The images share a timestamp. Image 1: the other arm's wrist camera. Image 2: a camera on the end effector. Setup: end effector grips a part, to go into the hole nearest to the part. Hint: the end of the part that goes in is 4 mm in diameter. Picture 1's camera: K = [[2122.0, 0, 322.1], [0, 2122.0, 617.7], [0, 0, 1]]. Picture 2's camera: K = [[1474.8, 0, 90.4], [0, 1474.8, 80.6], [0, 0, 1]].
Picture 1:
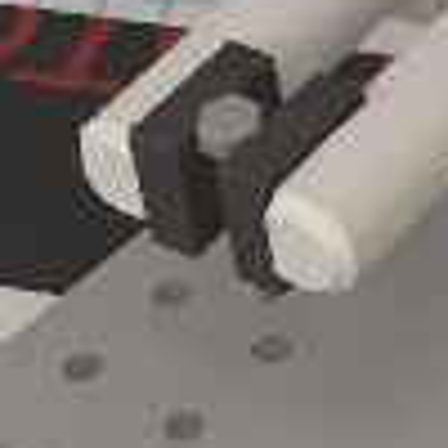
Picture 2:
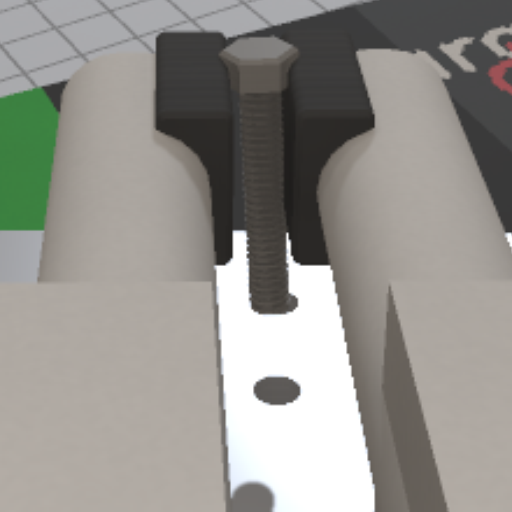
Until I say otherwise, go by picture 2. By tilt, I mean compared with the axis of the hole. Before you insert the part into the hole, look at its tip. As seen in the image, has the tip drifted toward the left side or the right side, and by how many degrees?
The right side, 1.7 degrees

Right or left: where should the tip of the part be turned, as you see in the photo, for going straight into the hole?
left

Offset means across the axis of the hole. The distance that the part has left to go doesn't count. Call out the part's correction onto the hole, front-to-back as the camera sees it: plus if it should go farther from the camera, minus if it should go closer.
-0.7 mm

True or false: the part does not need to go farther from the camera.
True

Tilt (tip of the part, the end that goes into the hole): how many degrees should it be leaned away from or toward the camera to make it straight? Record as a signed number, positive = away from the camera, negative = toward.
4.0°

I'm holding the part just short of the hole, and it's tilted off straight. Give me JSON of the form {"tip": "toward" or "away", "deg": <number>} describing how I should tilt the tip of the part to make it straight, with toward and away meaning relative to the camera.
{"tip": "away", "deg": 4.0}

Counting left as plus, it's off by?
0.6 mm

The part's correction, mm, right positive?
0.6 mm
